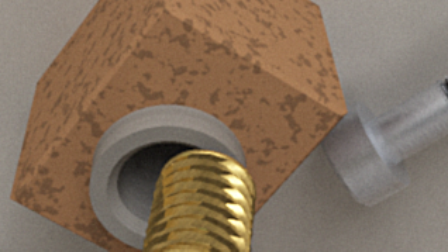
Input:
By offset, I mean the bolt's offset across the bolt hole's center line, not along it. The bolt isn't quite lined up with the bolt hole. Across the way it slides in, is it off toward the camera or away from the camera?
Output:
toward
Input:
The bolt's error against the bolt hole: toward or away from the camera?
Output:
Toward
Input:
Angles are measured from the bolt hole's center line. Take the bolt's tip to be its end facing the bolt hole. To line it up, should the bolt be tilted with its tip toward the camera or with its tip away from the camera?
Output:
Tilt it 3.4° with its tip away from the camera.
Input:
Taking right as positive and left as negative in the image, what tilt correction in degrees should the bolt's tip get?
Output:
-8.2°
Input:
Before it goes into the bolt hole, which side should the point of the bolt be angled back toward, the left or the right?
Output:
It should be angled back toward the left.
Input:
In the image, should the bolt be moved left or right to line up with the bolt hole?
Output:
Left
